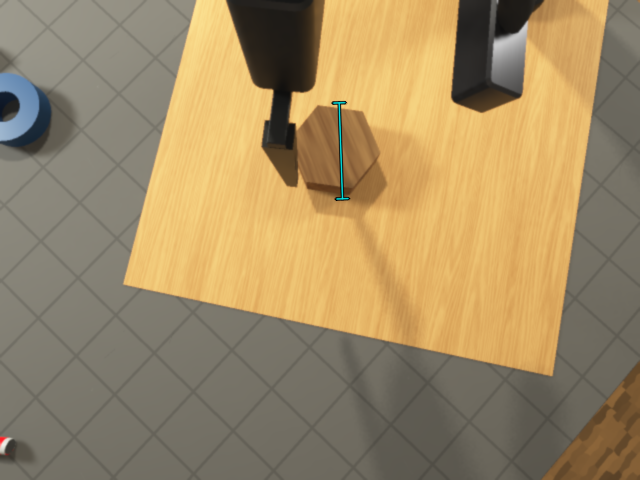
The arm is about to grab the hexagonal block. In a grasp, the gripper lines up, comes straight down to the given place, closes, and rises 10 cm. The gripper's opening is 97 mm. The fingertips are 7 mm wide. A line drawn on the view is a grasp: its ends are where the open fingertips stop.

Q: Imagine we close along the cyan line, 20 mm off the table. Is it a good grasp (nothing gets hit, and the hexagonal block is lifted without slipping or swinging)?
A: Yes

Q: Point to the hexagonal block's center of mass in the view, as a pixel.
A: (334, 151)
